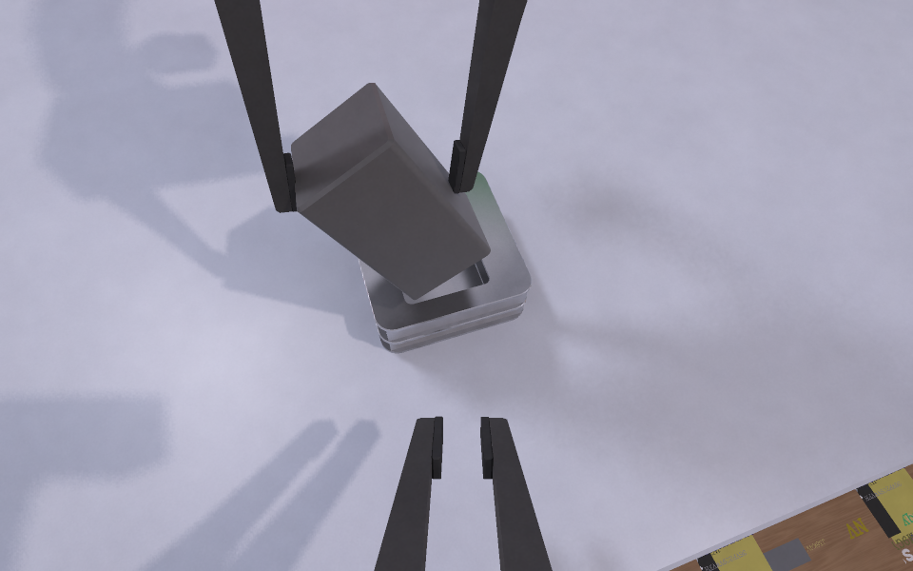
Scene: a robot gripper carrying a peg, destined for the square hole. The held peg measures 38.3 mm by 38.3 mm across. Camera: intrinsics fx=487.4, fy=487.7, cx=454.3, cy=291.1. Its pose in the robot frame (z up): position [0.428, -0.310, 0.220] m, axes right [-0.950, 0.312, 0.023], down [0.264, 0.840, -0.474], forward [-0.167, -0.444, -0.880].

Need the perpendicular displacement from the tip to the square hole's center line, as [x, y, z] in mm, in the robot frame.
[-0.2, -8.0, 0.0]

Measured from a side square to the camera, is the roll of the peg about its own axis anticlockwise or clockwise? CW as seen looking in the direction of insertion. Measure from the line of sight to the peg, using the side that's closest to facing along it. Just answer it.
Clockwise

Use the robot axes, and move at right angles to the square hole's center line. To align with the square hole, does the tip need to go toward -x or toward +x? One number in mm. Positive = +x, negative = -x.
-0.2
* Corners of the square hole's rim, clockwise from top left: [384, 234], [463, 214], [491, 282], [406, 305]
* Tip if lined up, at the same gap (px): [436, 231]

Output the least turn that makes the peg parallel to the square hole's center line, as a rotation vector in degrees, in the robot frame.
[-12, -29, 0]
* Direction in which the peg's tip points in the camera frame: [0.50, 0.44, 0.74]
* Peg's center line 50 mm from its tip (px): [365, 172]

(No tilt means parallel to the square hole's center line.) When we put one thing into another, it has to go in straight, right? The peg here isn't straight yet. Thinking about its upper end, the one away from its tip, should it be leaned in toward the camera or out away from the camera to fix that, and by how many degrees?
In toward the camera, 3 degrees.
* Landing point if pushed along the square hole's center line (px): [441, 271]

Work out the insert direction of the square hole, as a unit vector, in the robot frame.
[0.00, 0.00, -1.00]
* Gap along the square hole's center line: 21.1 mm

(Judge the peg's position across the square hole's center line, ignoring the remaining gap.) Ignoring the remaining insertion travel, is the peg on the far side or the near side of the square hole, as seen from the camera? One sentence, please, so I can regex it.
It is on the near side.
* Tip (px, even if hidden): [441, 246]
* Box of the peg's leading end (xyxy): [399, 196, 490, 299]
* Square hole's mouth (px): [436, 257]

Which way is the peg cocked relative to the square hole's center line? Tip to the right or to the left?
Right

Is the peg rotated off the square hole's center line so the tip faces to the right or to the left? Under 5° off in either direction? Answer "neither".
Right
